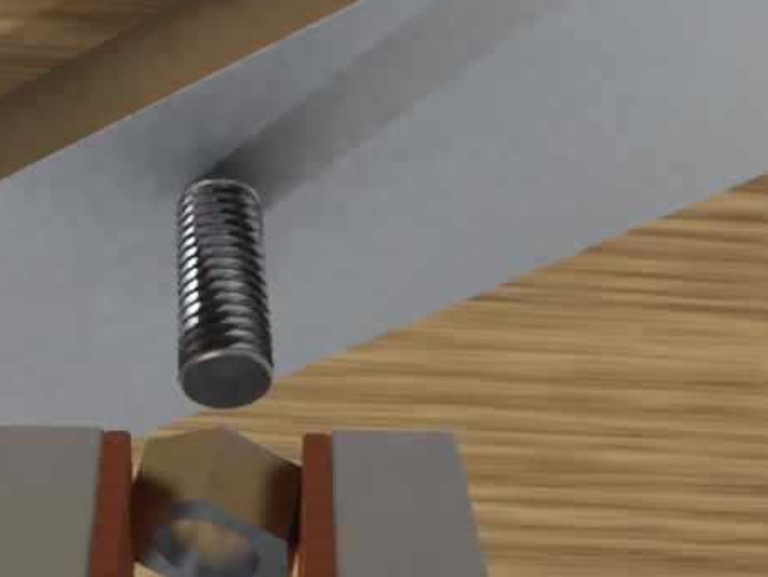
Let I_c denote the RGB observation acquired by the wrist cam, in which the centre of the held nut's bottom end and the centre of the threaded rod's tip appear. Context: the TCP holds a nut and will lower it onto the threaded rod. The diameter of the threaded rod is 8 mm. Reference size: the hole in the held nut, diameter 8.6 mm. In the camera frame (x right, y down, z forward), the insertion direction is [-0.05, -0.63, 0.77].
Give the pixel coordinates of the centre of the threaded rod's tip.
(226, 382)

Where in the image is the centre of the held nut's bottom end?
(227, 476)

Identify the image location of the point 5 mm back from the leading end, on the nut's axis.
(212, 531)

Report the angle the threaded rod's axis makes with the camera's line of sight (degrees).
54

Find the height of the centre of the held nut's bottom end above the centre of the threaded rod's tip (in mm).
5

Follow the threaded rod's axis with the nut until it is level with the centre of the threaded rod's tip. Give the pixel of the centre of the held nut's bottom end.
(225, 424)

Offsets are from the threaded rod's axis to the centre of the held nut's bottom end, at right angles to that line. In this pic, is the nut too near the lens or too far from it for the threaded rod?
Too far

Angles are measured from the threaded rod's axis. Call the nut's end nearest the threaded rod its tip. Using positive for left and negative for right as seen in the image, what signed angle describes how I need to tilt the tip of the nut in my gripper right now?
16°

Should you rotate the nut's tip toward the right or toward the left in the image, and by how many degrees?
Toward the left, 16°
